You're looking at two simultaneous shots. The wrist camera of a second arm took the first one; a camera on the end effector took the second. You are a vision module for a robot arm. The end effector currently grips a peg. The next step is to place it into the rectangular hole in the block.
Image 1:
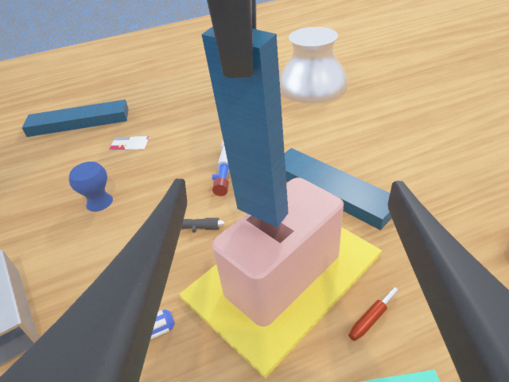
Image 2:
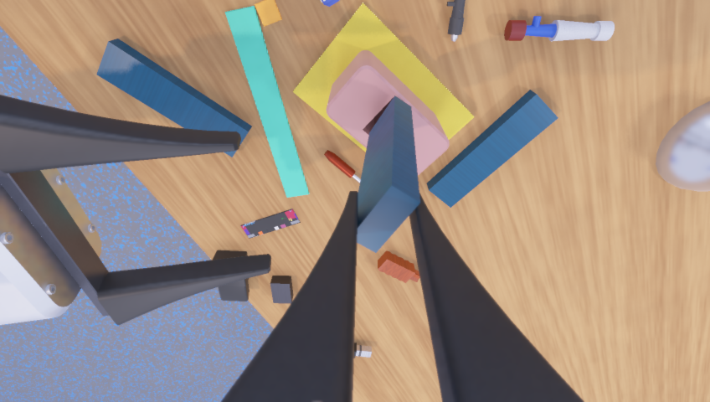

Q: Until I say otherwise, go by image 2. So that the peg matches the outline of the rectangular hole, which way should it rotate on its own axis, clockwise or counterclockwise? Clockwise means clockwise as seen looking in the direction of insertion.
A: Clockwise
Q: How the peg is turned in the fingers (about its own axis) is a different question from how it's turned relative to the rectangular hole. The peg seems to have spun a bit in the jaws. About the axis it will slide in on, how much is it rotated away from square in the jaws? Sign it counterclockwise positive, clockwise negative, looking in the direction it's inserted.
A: -31°
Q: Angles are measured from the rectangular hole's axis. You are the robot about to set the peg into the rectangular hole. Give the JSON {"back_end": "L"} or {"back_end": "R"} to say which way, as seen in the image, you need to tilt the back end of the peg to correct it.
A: {"back_end": "R"}
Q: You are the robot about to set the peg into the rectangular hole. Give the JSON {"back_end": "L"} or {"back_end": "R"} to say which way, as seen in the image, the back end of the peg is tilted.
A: {"back_end": "L"}
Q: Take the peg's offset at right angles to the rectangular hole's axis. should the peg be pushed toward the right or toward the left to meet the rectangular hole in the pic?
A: toward the left
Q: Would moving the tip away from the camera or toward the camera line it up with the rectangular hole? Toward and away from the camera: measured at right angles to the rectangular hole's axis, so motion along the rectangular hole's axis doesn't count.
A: Away
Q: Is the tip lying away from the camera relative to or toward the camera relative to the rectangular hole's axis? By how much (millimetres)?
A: Toward, 3.3 mm
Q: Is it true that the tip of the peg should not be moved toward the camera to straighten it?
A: No
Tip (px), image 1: (262, 211)
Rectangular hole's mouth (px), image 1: (269, 225)
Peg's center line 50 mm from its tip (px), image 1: (254, 154)
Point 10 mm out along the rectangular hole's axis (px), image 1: (268, 214)
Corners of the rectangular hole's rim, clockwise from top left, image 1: (245, 220), (259, 209), (294, 231), (280, 243)
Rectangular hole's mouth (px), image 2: (384, 120)
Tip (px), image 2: (389, 120)
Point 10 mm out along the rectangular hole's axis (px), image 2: (385, 125)
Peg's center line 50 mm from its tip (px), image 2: (387, 149)
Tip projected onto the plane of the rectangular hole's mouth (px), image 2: (388, 114)
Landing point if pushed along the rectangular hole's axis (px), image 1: (263, 222)
